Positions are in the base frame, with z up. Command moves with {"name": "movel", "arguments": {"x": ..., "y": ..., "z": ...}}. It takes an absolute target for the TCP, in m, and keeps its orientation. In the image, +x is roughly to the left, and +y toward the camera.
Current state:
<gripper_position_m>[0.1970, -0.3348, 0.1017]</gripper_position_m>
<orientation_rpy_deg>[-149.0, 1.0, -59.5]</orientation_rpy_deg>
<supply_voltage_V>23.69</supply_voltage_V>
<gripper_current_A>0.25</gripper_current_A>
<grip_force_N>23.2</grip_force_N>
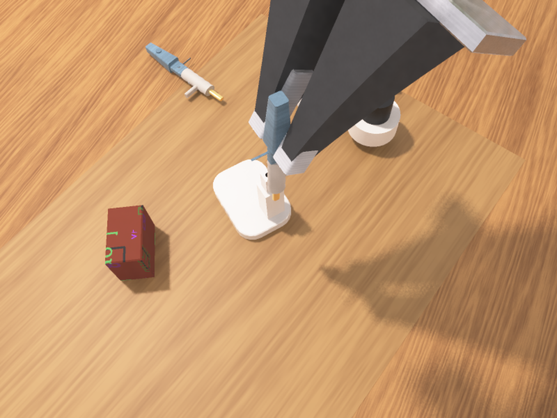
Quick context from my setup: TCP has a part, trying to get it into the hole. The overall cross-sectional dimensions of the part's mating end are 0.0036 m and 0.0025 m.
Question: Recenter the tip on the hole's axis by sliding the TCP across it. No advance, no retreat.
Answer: {"name": "movel", "arguments": {"x": 0.2012, "y": -0.3553, "z": 0.1017}}
